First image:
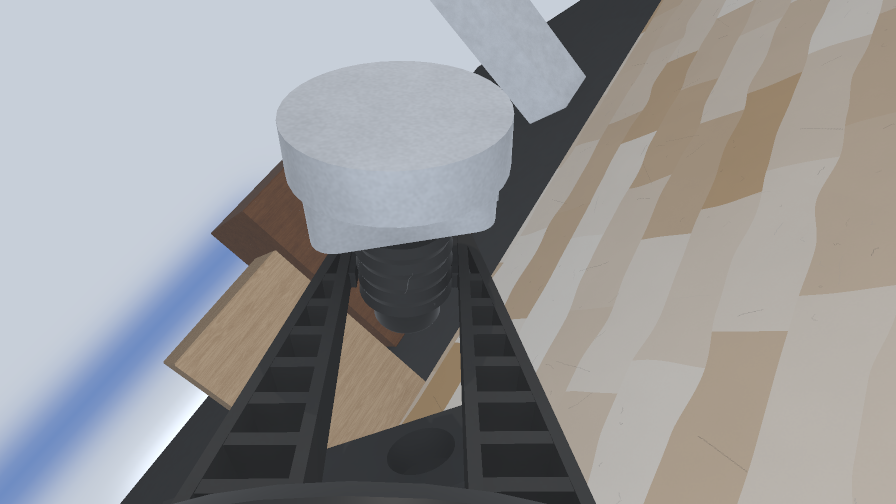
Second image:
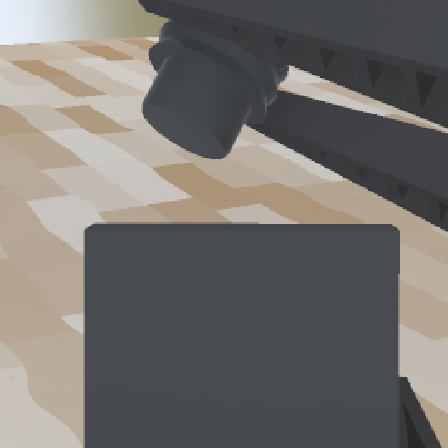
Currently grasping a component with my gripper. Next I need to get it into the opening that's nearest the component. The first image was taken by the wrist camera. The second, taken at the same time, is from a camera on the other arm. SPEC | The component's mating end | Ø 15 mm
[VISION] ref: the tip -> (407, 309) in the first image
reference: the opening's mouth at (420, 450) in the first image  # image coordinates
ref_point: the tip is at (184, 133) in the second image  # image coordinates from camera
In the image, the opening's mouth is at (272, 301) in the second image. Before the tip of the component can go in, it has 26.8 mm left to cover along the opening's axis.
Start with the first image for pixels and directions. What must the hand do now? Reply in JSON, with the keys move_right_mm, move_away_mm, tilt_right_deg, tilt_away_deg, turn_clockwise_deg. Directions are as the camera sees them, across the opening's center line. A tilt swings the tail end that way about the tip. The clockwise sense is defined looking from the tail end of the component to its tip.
{"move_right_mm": -5.6, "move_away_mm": -14.2, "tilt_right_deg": -8, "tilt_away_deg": 25, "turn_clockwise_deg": 0}
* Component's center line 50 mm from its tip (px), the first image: (396, 108)
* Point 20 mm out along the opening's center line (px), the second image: (272, 167)
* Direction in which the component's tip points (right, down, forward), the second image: [-0.42, 0.90, -0.12]
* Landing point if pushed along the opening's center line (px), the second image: (183, 305)
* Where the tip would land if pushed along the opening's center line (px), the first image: (434, 408)
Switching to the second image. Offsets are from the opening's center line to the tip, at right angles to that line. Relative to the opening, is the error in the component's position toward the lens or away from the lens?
Away from the lens
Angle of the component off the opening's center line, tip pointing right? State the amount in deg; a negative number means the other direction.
-25.6
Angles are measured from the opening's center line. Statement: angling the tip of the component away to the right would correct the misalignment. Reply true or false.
true
